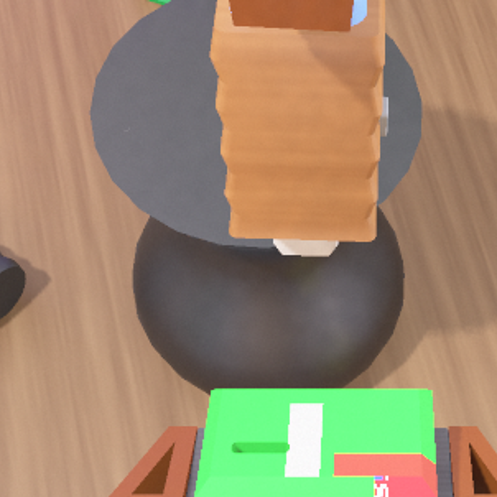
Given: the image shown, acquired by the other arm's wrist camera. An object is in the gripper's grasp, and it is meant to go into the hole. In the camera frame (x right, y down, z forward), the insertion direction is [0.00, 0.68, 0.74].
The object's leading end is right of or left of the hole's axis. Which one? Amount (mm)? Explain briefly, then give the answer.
Tip at [305, 252], hole at [260, 447]
Gap along the axis ≈ 29.3 mm
Pushed straight in, it lands at [318, 458]
Its miss has a component of 56.8 px right
Scale that way ≈ 8.35 px/mm
Offset = 56.8 / 8.35 = 6.8 mm
So: right, 6.8 mm

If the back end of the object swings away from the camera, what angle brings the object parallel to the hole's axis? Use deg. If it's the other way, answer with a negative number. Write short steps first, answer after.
If it were straight, the object would be seen about 55° from end-on
It's seen about 44° from end-on
Its back end leans 55 - 44 = 11° closer to the camera, so its tip points farther from the camera
So: +11

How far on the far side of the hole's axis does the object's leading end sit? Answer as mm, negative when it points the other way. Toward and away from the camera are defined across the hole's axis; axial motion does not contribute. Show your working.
Tip at [305, 252], hole at [260, 447]
Gap along the axis ≈ 29.3 mm
Pushed straight in, it lands at [318, 458]
Its miss has a component of 15.9 px closer to the camera
Scale that way ≈ 5.94 px/mm
Offset = 15.9 / 5.94 = 2.7 mm
So: -2.7
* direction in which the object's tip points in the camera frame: [-0.04, 0.53, 0.85]
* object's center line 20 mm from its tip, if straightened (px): [294, 53]
